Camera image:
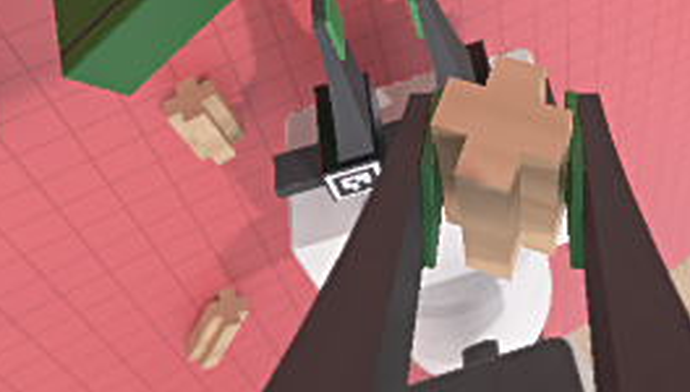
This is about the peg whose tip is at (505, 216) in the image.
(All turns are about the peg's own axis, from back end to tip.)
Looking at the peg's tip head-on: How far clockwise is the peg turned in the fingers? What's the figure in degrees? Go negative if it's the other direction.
-17

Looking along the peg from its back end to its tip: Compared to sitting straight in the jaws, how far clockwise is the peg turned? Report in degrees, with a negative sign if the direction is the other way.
17
